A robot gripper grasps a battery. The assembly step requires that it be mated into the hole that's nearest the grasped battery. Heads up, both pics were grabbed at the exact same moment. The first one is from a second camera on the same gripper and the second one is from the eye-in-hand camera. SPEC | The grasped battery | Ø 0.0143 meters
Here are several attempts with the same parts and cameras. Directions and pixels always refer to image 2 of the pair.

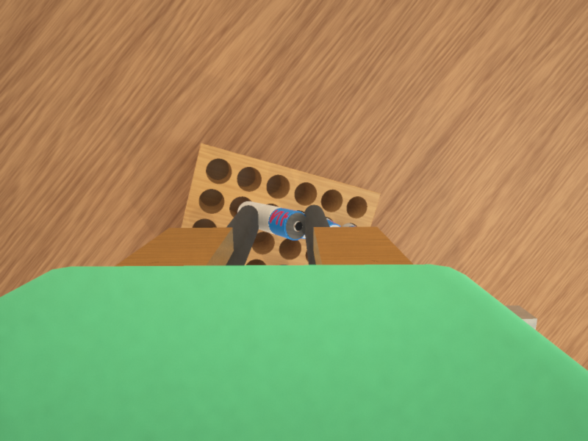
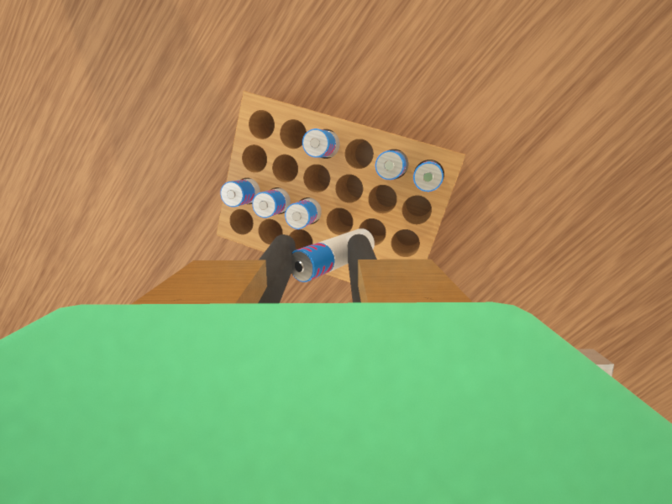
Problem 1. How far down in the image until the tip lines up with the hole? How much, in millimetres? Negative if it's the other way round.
-1.0

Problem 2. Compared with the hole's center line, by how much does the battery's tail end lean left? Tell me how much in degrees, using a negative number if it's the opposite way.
22

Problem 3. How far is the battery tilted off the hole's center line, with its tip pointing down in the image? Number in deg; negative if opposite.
-2

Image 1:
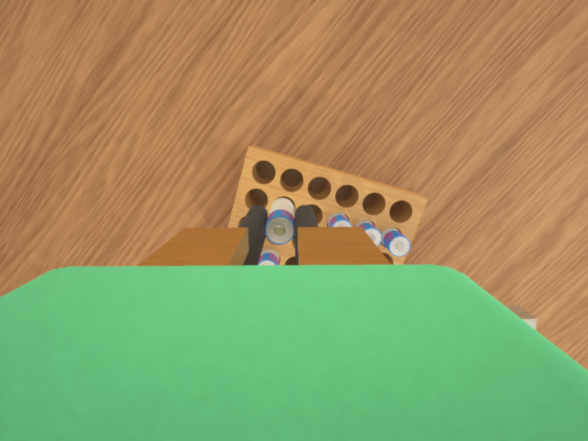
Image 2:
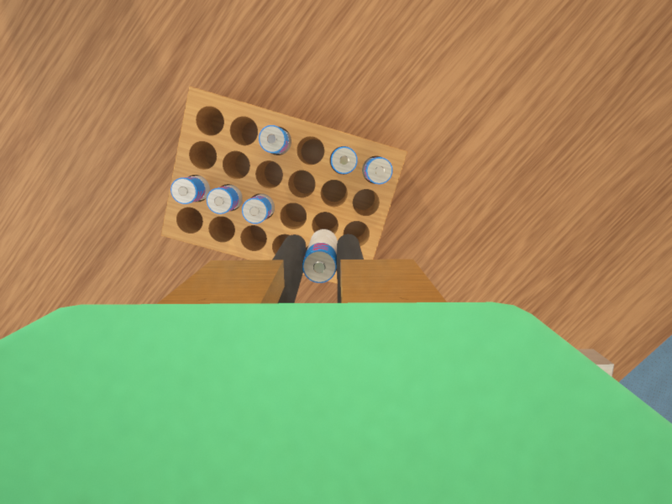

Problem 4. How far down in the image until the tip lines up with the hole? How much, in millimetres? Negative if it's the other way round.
-4.6

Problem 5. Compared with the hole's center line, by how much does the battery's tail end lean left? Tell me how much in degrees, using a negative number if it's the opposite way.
0

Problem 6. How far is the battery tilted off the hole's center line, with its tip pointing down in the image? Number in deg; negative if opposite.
0
